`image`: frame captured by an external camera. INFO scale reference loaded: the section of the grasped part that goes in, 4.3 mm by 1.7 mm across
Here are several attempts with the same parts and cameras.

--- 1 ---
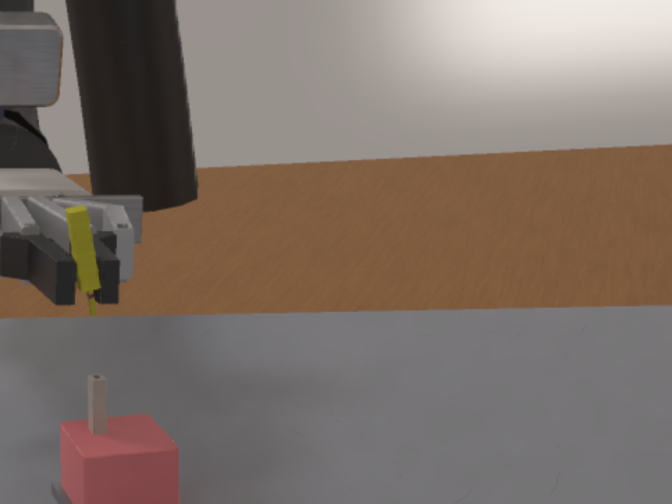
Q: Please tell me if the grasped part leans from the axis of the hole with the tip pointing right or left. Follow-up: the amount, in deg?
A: 8° right

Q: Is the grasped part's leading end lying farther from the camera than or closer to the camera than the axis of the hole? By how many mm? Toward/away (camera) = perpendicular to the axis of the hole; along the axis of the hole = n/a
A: 3.4 mm farther

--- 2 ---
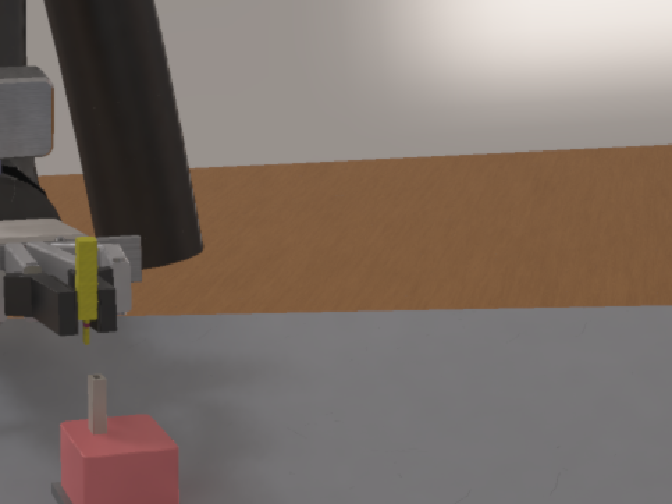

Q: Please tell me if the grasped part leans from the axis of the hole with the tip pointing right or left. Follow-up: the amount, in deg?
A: 1° left

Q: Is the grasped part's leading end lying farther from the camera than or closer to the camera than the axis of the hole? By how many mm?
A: 15.8 mm farther

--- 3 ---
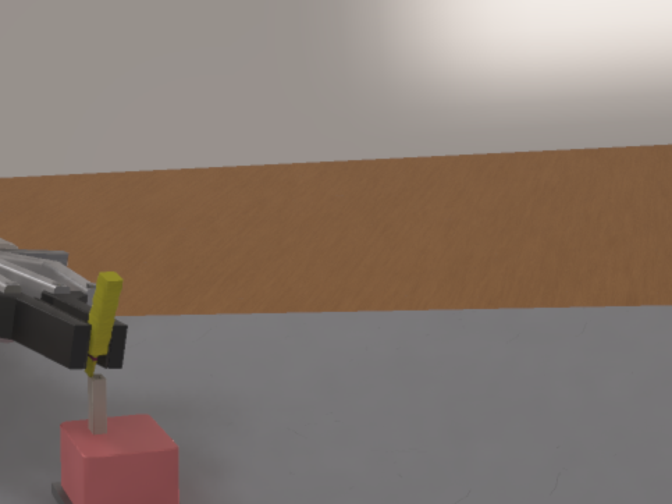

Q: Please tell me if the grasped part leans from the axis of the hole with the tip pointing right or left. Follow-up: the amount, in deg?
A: 12° left

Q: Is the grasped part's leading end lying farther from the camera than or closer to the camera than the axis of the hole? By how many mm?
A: 1.0 mm farther
